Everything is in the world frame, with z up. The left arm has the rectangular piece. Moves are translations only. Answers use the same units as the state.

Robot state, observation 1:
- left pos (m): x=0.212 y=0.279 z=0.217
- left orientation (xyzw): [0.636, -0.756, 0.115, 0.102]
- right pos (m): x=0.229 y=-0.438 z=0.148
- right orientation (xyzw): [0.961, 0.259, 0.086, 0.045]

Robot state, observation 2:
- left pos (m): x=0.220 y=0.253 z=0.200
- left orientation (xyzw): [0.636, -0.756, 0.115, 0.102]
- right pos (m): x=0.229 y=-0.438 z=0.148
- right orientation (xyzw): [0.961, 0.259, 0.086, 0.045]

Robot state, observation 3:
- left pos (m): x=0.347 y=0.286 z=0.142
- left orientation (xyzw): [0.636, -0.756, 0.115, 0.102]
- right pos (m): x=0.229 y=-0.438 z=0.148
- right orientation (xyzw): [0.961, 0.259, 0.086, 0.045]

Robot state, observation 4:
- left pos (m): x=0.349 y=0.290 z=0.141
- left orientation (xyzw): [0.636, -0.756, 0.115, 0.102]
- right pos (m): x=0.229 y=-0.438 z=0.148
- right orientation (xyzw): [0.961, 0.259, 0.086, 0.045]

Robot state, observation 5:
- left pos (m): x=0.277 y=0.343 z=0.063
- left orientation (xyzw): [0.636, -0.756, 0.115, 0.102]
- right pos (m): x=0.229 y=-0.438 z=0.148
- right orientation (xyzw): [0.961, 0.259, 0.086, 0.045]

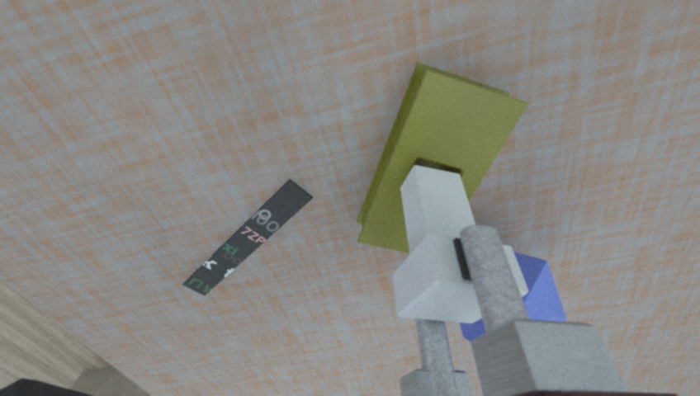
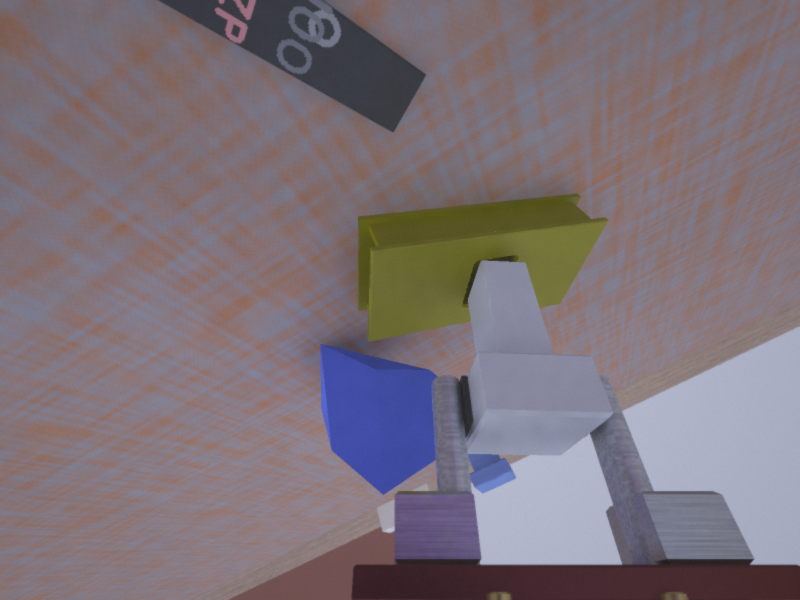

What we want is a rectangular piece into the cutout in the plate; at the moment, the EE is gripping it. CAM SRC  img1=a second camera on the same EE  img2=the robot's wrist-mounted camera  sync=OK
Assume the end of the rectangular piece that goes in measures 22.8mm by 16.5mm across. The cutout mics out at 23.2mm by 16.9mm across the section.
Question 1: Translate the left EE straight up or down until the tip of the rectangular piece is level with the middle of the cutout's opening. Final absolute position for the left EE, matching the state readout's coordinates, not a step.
x=0.277 y=0.343 z=0.060
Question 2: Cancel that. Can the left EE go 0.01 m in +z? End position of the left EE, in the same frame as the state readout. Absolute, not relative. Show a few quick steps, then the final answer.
Now at x=0.277 y=0.343 z=0.063
Move by x=0.000 y=0.000 z=0.010
x: 0.277 + 0.000 = 0.277
y: 0.343 + 0.000 = 0.343
z: 0.063 + 0.010 = 0.073
=> x=0.277 y=0.343 z=0.073
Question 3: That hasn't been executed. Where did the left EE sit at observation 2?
x=0.220 y=0.253 z=0.200
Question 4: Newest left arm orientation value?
[0.636, -0.756, 0.115, 0.102]
